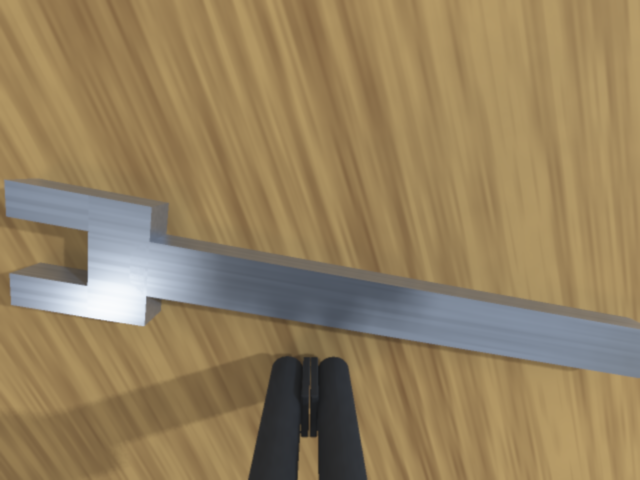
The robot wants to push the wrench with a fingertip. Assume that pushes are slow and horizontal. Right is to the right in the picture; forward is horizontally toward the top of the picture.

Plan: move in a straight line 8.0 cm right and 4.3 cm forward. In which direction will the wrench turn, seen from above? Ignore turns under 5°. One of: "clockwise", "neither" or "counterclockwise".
counterclockwise

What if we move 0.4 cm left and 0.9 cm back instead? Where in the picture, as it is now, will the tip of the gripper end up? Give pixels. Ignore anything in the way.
(299, 396)
